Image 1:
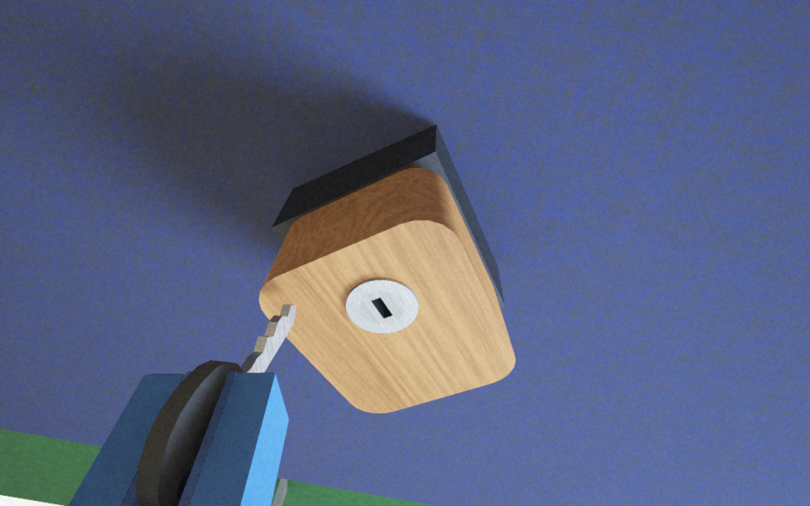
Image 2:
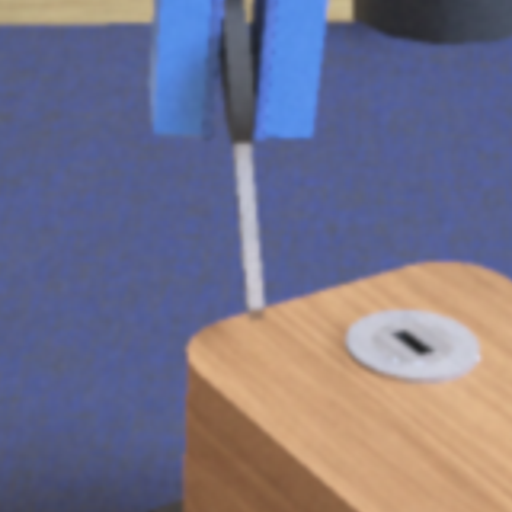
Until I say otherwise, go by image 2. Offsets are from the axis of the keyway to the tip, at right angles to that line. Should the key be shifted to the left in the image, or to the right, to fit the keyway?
It should be shifted to the right.
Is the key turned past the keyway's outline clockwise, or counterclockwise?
clockwise
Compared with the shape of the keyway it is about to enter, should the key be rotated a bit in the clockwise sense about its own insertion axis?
No
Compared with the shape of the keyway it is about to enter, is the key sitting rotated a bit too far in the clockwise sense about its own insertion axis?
Yes
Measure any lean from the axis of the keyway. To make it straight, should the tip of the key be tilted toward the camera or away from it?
The tip should be tilted 8.3° away from the camera.
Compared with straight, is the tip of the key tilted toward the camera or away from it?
The tip is tilted 8.3° toward the camera.
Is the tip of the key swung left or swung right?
It's swung right.
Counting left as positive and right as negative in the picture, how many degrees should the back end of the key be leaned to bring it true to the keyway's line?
-7.7°
